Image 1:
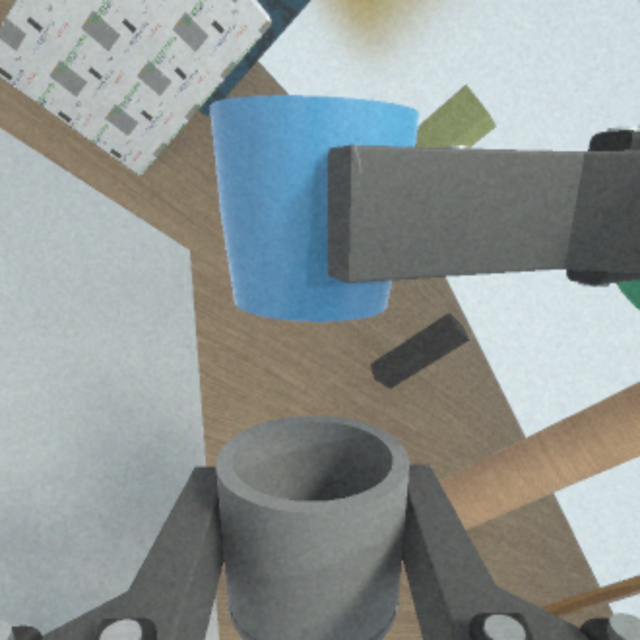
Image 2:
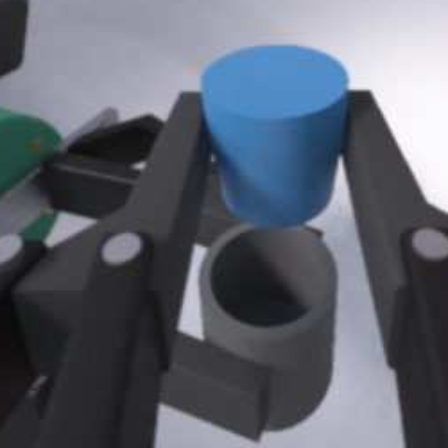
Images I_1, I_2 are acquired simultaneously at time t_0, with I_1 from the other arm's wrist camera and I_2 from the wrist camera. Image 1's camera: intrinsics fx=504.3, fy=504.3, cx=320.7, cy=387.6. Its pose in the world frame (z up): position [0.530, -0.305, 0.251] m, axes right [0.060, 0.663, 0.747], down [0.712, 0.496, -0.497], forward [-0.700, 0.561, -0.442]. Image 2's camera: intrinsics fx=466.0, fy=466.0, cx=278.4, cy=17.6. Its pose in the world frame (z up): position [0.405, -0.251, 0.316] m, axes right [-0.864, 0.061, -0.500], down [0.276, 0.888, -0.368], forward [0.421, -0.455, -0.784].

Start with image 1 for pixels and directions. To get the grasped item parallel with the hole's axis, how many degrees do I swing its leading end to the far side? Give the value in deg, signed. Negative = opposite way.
0

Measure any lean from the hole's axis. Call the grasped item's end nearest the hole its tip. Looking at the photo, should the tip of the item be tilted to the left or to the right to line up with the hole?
To the right.

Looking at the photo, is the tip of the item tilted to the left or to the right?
To the left.

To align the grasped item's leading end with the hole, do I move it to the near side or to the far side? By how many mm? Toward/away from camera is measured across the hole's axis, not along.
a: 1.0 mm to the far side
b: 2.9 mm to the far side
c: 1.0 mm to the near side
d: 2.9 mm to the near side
d

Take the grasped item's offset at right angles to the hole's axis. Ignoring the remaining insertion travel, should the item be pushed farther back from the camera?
No.

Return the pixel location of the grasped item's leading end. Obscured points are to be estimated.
[311, 302]

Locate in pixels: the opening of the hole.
[312, 455]

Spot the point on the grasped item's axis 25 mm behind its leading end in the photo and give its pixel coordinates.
[314, 136]

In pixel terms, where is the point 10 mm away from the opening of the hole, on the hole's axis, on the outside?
[312, 405]

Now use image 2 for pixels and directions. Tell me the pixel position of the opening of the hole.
[268, 271]

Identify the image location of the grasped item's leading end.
[278, 184]

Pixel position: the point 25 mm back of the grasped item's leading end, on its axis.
[275, 89]

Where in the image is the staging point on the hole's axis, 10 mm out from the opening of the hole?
[267, 240]

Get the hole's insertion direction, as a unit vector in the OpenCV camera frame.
[0.01, 0.93, 0.36]

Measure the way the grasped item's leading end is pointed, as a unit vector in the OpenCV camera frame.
[0.02, 0.93, 0.38]

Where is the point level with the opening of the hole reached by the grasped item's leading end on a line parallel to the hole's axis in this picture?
[279, 274]

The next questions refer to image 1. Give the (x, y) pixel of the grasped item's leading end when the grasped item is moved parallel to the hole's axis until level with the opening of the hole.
[311, 448]

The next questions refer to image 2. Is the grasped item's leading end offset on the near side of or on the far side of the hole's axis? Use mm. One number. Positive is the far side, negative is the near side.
-1.0

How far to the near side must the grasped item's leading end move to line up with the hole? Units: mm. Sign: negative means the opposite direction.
-1.0
